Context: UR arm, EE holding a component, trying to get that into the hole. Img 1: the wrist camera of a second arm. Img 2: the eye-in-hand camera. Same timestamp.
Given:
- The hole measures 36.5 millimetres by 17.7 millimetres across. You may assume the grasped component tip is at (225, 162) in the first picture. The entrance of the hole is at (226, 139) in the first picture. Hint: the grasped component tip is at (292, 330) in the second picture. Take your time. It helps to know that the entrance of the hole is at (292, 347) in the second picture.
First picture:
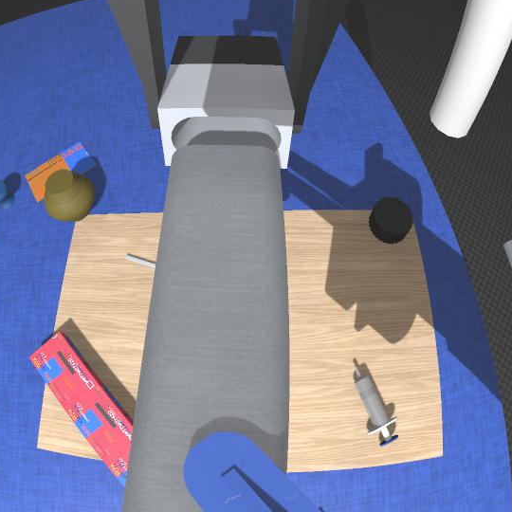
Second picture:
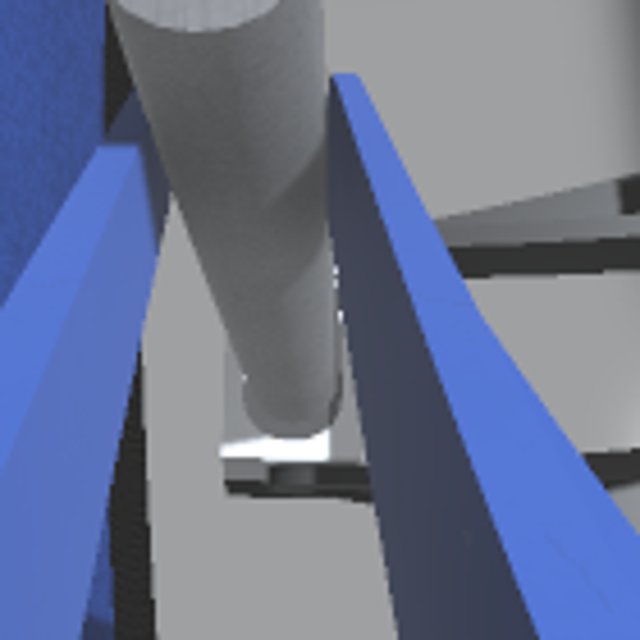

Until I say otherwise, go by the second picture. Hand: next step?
Tilt the component's tail end 5° right, pivoting on its tip. Then guide it straight in.
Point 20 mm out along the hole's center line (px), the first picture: (224, 179)
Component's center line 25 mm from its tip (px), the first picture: (223, 228)
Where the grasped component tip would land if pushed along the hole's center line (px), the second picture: (290, 347)
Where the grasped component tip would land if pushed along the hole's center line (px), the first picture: (226, 140)
